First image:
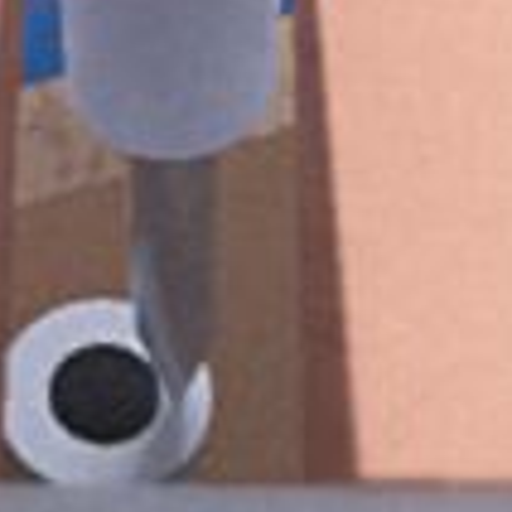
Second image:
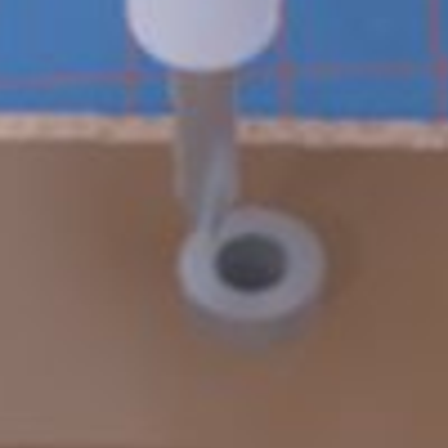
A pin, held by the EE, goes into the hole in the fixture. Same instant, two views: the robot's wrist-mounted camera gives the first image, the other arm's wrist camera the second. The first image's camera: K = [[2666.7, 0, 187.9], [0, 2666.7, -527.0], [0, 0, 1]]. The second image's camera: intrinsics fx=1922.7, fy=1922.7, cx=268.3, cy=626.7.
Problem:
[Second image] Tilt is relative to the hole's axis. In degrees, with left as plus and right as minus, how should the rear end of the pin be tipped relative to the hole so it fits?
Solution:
+2°
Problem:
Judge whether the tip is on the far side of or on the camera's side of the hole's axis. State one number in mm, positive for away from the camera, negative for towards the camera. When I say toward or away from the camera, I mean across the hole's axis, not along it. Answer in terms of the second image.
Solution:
2
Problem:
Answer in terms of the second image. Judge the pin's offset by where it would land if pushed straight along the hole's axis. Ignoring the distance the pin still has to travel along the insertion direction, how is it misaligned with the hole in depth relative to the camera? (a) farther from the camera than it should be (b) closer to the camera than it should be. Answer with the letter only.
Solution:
a
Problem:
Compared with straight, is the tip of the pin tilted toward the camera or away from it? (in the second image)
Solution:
The tip is tilted 5° away from the camera.
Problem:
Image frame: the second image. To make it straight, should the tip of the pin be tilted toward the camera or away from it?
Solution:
The tip should be tilted 5° toward the camera.
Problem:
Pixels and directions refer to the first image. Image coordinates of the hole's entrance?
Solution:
[104, 393]
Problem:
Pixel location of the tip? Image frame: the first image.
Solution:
[178, 398]
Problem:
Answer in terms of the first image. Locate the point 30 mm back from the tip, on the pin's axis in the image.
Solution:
[171, 62]
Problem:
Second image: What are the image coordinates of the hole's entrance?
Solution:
[251, 262]
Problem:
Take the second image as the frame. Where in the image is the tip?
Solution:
[208, 244]
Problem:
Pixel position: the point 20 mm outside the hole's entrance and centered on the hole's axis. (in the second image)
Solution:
[245, 97]
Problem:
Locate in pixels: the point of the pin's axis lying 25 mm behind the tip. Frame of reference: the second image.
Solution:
[204, 49]
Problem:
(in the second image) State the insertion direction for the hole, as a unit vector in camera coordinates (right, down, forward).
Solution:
[0.02, 0.51, 0.86]
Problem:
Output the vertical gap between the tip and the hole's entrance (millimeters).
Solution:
0 mm
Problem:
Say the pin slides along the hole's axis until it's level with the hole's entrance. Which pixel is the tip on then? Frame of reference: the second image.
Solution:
[208, 245]
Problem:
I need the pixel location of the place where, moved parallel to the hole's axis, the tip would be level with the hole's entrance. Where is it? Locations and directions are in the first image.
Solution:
[177, 400]
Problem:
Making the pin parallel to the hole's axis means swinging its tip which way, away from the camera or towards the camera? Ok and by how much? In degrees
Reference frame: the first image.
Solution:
Away, 3 degrees
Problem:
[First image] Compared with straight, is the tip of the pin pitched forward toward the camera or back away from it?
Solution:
The tip is pitched forward toward the camera.
